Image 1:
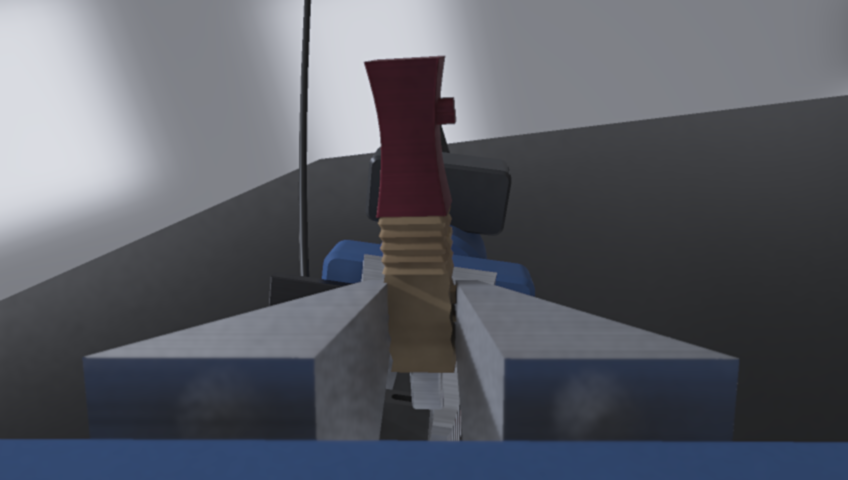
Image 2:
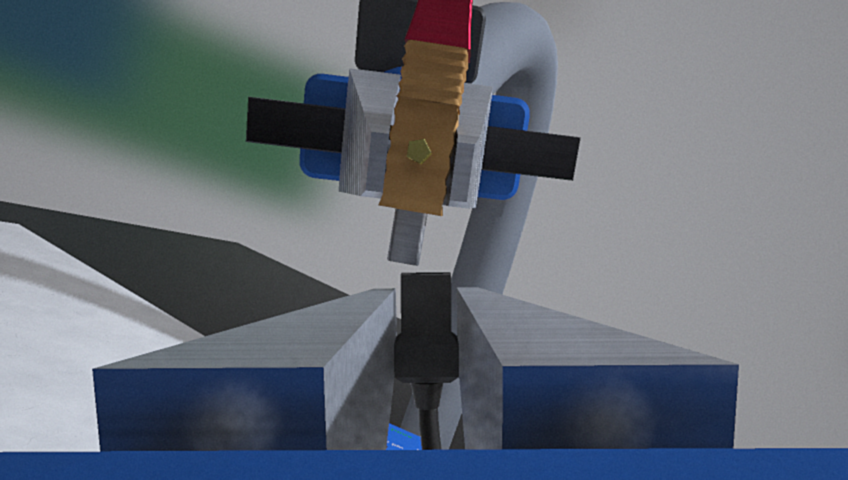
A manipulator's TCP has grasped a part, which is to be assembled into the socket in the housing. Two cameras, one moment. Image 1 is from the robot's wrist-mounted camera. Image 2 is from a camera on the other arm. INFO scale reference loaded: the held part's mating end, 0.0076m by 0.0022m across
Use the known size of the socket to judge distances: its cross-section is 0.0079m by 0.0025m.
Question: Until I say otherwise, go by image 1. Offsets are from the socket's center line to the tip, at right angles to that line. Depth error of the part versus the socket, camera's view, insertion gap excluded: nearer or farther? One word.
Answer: nearer
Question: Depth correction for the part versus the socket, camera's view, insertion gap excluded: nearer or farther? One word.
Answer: farther
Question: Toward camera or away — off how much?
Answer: 5 mm toward the camera.
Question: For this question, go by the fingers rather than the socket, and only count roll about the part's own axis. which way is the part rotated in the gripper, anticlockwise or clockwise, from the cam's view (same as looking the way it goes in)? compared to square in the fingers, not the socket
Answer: clockwise
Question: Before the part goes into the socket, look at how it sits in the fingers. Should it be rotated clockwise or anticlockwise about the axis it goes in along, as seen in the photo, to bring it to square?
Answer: It should be rotated anticlockwise.
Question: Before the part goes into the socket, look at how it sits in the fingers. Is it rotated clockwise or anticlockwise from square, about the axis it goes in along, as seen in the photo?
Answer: It's rotated clockwise from square.
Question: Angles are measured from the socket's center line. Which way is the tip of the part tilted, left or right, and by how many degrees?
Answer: Right, 10 degrees
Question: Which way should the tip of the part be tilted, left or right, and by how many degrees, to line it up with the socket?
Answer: Left, 10 degrees
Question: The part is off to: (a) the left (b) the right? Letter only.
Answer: b
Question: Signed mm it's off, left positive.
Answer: -5 mm
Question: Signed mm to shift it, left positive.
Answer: 5 mm
